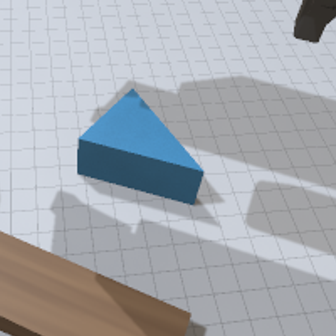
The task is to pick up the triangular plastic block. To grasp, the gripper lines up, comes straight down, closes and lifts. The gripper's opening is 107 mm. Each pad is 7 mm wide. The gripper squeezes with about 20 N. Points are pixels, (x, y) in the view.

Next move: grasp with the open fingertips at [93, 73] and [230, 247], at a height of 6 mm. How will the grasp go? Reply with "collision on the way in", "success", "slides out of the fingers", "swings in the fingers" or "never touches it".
success
